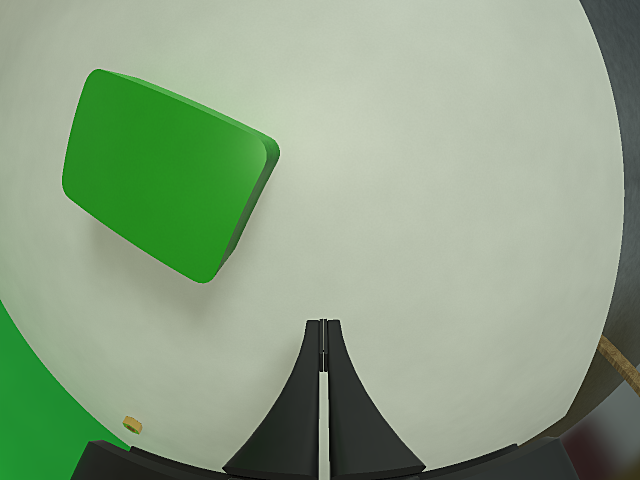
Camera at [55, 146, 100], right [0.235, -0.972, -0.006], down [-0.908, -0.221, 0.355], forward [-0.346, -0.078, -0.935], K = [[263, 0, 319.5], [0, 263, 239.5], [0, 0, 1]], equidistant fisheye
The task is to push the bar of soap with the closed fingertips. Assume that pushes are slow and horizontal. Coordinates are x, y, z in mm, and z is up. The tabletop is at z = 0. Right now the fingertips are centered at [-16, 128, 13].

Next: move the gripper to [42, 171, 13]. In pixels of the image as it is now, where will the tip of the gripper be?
[239, 165]

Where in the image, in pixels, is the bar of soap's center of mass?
[154, 165]

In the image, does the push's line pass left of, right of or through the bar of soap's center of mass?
Right of it

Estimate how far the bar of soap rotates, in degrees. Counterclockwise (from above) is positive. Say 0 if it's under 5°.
17

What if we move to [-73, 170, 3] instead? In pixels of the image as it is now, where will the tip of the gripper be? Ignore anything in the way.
[228, 372]

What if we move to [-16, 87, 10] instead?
[406, 336]
